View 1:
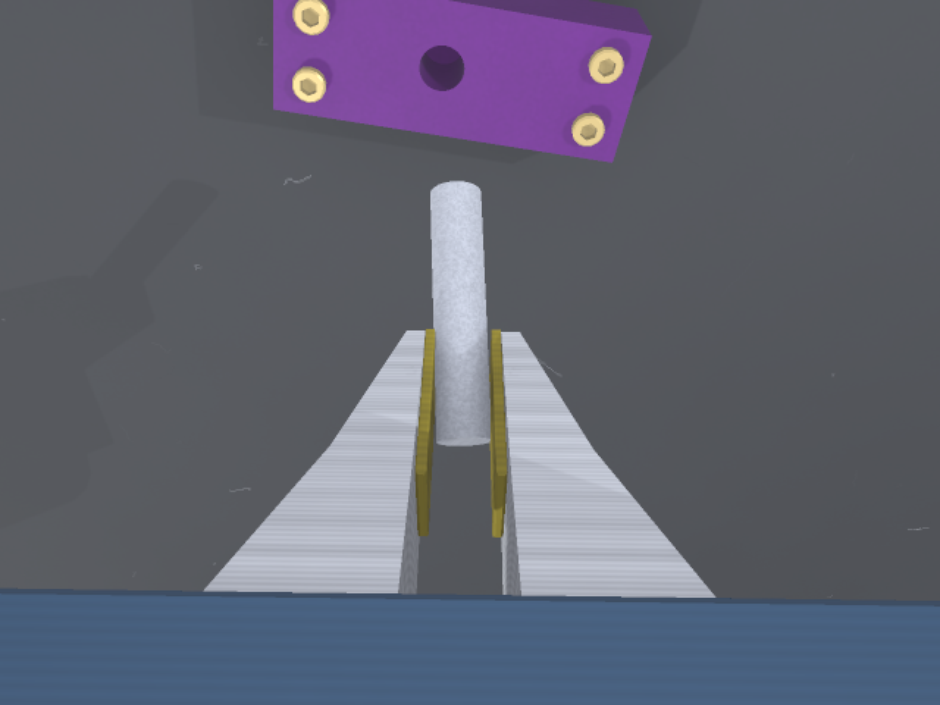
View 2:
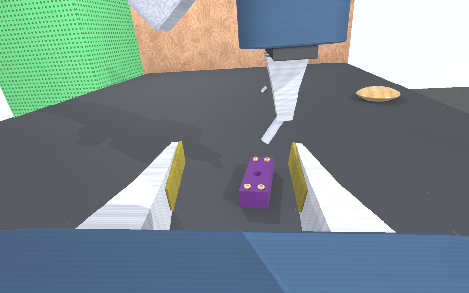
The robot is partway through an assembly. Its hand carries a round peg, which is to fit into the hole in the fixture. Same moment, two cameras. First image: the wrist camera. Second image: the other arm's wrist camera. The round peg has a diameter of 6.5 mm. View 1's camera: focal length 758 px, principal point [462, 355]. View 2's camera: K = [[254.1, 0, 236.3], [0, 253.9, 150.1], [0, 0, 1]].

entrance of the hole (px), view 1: [441, 68]
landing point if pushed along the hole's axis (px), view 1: [458, 112]

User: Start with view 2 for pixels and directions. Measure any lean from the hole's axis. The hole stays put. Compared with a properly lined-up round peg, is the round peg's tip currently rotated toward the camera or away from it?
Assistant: The tip is rotated 4° toward the camera.

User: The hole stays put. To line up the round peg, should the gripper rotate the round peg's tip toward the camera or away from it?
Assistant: Rotate the tip 4° away from the camera.

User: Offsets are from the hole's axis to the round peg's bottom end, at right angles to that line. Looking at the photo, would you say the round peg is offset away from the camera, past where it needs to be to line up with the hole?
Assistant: Yes

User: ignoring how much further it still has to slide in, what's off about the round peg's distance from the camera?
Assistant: it's too far
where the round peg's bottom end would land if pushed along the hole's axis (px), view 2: [265, 171]
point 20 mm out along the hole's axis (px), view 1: [437, 123]
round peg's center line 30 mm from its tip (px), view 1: [463, 424]
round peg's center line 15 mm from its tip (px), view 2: [276, 124]

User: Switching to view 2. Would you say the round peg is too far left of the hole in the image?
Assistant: No

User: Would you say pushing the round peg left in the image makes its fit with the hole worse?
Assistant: No
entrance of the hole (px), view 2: [257, 173]
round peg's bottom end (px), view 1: [455, 193]
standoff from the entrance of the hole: 26 mm
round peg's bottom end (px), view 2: [264, 141]
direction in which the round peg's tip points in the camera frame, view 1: [-0.03, -0.96, 0.27]

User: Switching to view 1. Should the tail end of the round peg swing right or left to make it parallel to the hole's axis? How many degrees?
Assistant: left, 5°
